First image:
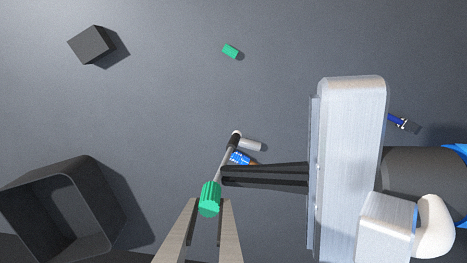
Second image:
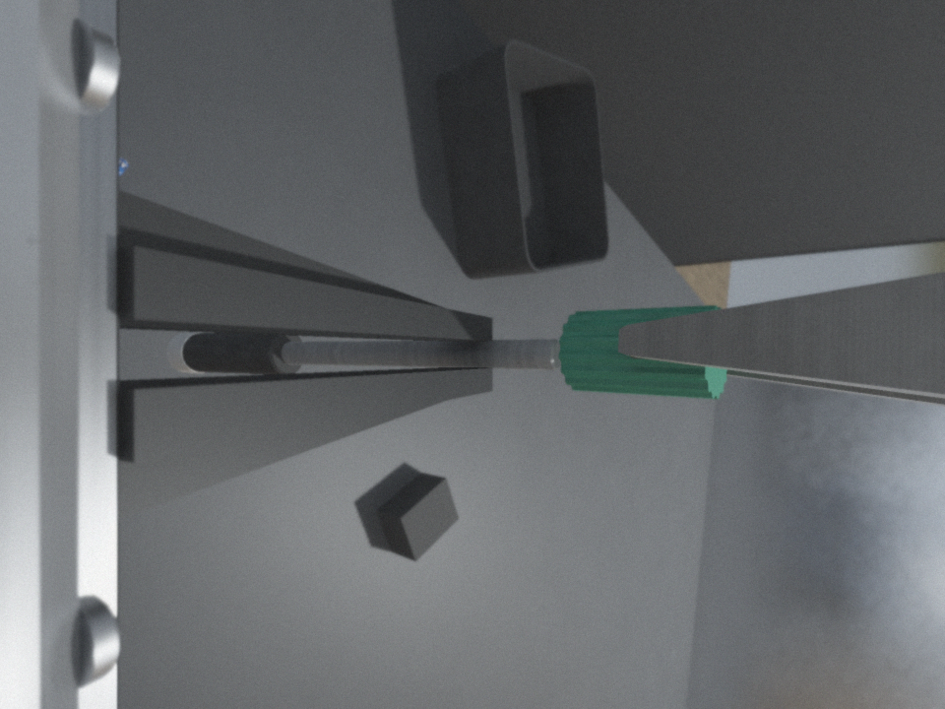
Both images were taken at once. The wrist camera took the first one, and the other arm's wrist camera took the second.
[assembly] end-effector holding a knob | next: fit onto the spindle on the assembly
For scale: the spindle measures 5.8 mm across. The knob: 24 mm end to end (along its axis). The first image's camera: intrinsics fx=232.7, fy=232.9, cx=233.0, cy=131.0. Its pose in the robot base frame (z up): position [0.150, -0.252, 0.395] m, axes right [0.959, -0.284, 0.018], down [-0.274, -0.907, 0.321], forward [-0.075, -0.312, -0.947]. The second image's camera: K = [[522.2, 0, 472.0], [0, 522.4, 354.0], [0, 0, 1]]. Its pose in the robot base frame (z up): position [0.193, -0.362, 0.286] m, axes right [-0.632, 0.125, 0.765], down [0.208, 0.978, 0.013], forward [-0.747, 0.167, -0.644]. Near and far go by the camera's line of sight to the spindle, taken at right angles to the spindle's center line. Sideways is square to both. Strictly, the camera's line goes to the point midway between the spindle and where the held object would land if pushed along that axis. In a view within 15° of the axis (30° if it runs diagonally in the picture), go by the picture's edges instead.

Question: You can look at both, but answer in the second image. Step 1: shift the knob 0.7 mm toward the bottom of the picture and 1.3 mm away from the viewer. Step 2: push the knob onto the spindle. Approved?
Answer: Not yet. That move goes the wrong way. Swing the knob's back end 10° away from the viewer, pivoting on its leading end. Move the knob 0.7 mm toward the bottom of the picture and 1.3 mm toward the viewer. Then slide it straight on.
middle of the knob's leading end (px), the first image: (211, 189)
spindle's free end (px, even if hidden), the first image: (214, 185)
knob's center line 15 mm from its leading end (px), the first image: (210, 200)
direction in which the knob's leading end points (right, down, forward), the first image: [0.00, -0.32, 0.95]
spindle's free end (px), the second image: (558, 354)
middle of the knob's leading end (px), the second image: (578, 351)
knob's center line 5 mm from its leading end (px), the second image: (603, 351)
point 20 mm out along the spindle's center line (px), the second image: (672, 355)
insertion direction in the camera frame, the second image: [-0.87, -0.01, 0.49]
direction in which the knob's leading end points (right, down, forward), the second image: [-0.78, -0.01, 0.63]
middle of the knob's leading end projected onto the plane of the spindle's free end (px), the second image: (560, 351)
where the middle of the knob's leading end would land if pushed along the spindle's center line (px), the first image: (213, 186)
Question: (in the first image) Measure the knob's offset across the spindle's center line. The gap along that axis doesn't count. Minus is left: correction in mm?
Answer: 0.9 mm
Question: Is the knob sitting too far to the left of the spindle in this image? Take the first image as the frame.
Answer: Yes
